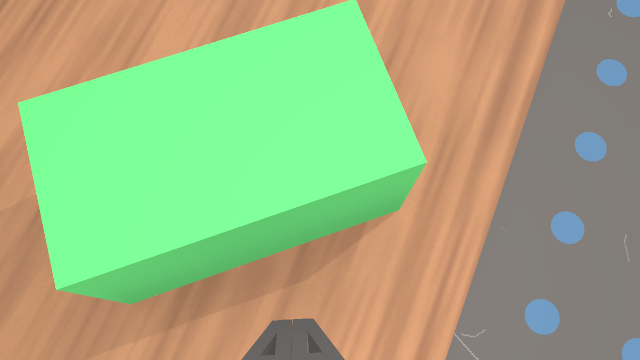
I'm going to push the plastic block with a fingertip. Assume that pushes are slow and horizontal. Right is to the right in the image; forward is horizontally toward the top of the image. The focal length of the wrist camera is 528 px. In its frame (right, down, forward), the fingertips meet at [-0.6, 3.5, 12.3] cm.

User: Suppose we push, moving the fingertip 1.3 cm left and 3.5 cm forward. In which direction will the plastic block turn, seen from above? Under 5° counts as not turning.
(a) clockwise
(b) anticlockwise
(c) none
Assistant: c
